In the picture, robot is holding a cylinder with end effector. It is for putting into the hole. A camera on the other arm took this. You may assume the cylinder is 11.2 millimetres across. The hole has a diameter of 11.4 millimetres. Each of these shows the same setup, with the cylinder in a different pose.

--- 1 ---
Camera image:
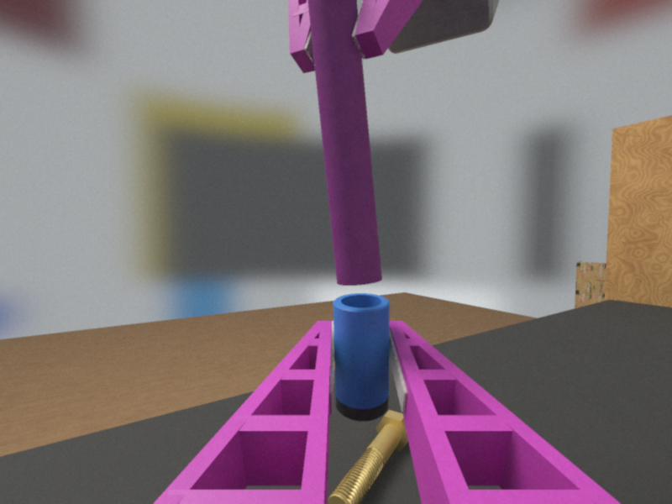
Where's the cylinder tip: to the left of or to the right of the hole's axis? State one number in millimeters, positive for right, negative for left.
0
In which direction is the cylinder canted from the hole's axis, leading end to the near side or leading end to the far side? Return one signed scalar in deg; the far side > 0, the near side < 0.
-5
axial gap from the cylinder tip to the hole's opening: 8 mm

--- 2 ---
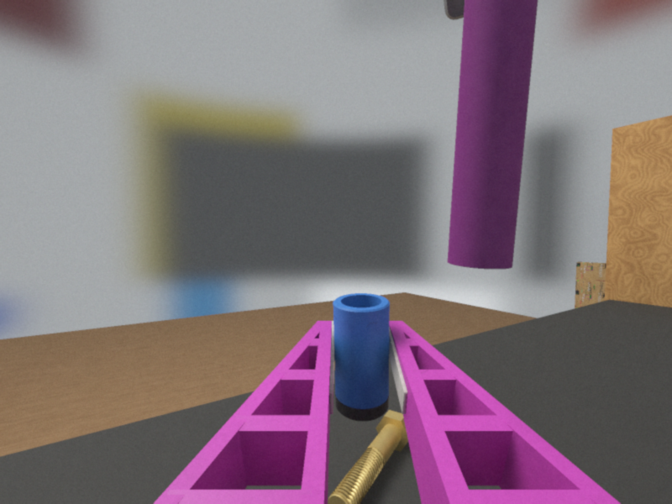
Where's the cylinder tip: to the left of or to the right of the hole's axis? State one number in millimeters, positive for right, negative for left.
26
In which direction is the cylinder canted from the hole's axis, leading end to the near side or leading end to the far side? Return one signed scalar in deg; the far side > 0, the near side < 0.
-3
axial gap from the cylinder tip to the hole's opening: 16 mm

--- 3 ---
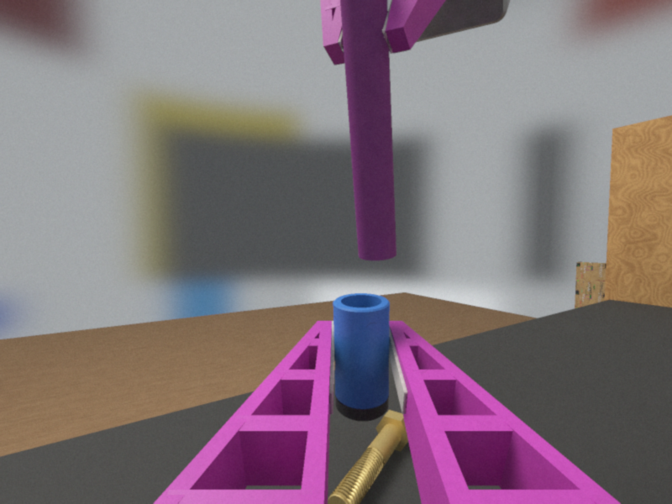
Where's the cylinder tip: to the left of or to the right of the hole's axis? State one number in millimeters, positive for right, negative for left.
5
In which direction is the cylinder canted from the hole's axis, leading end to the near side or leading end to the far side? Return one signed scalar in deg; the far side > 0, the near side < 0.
7
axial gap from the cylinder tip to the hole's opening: 12 mm

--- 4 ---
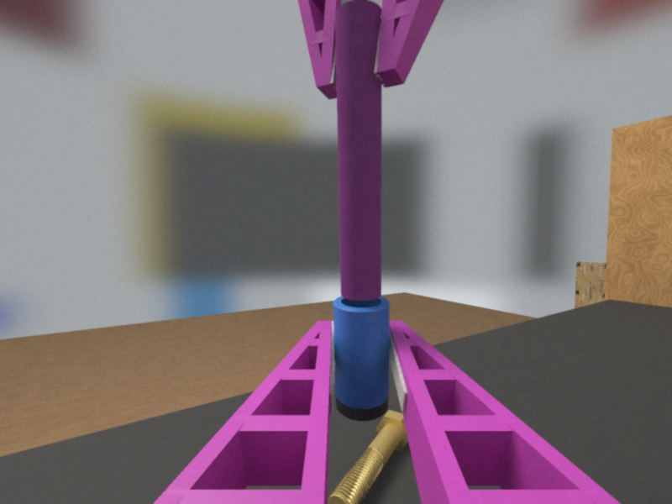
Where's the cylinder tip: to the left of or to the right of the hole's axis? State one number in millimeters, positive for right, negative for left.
0
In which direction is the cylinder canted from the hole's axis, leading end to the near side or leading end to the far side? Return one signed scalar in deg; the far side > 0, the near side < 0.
0
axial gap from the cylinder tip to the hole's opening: 2 mm

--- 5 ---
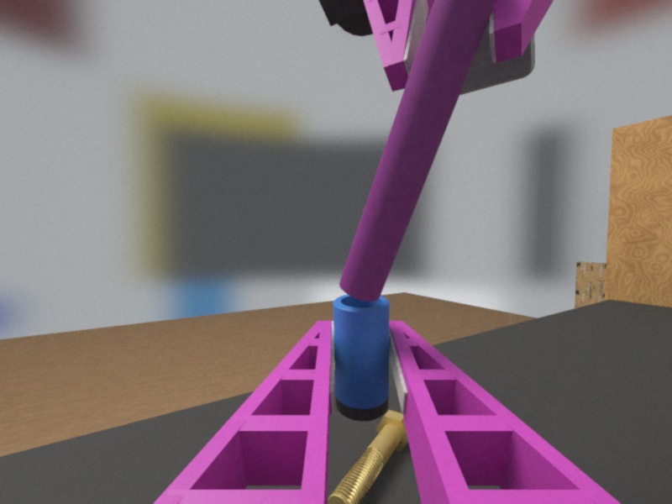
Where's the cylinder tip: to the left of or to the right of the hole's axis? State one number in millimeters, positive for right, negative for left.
0
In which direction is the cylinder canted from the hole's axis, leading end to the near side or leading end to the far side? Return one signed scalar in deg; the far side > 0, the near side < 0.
10
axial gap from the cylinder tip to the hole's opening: 5 mm

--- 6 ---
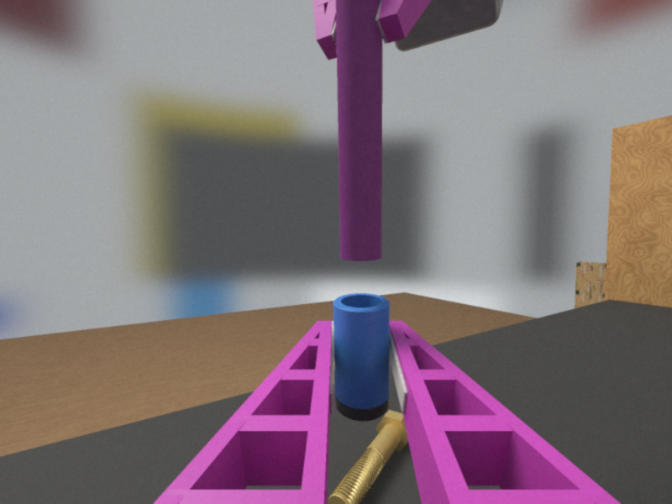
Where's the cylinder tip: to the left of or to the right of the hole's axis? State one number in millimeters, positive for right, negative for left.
0
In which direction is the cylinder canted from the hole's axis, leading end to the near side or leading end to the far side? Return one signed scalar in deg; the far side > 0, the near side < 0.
0
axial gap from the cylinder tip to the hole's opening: 12 mm

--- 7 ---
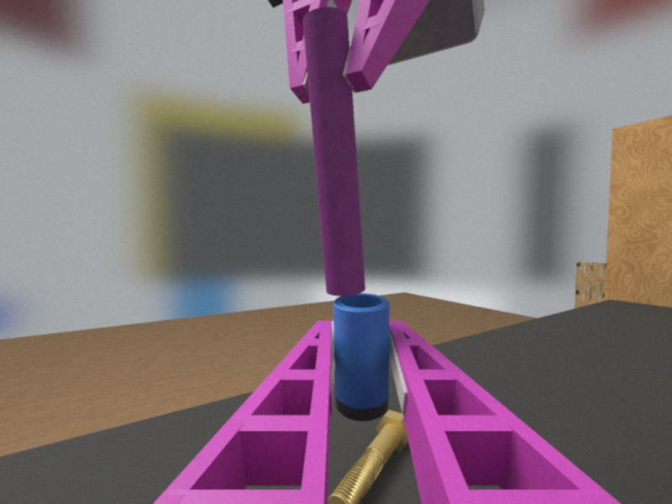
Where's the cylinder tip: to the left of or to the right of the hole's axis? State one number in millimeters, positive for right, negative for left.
-4
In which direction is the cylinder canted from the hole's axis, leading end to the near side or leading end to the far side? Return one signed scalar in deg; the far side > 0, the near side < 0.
-1
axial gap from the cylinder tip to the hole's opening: 2 mm

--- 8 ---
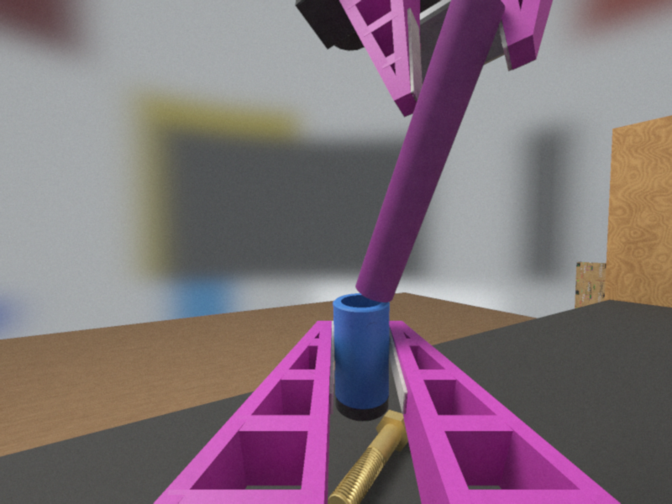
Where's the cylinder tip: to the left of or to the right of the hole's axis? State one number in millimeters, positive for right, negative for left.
4
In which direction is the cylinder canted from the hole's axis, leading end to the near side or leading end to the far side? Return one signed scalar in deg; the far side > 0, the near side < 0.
9
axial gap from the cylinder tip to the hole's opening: 2 mm
